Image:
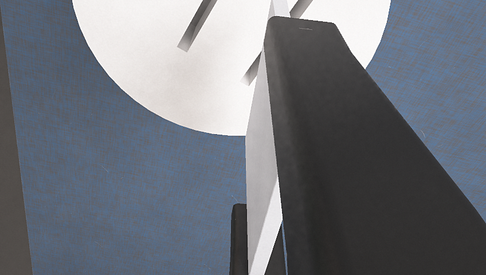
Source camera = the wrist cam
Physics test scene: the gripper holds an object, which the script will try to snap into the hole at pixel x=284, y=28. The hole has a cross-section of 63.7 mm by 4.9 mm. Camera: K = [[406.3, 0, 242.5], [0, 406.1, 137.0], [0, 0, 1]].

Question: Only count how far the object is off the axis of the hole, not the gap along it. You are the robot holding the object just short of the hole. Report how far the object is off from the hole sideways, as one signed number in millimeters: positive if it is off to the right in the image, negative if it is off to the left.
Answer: -8.4 mm
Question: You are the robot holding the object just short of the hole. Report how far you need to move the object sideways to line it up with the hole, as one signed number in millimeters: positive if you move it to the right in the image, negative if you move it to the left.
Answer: +8.4 mm
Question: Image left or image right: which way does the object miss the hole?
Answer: Image left
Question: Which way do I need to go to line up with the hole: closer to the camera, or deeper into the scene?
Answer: Closer to the camera.
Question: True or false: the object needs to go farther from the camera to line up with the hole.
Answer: False
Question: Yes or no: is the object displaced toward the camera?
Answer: No
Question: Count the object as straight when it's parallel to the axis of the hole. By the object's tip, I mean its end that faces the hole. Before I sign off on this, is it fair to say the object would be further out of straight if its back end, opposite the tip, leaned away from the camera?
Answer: Yes
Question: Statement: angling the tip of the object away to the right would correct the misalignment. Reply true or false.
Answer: true
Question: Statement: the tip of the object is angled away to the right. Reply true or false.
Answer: false
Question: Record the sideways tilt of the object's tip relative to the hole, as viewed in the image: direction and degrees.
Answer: Left, 4°
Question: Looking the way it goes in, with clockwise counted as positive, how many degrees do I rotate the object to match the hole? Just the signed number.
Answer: +24
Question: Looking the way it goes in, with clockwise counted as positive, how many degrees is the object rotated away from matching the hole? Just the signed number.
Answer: -24
